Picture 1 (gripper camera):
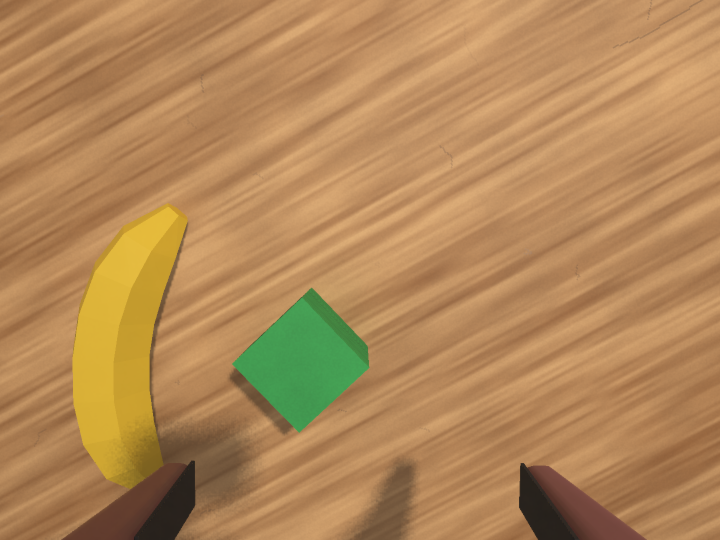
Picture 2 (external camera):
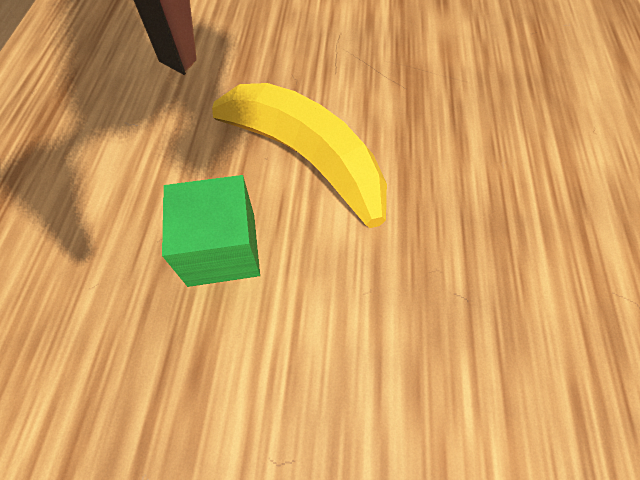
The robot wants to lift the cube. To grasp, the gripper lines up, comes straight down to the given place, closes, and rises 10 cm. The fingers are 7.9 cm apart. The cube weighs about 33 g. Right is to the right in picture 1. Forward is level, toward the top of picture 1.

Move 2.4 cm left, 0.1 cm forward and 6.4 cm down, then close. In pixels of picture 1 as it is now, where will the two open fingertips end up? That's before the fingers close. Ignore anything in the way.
(190, 393) and (400, 395)

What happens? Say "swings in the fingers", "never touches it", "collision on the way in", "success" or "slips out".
slips out
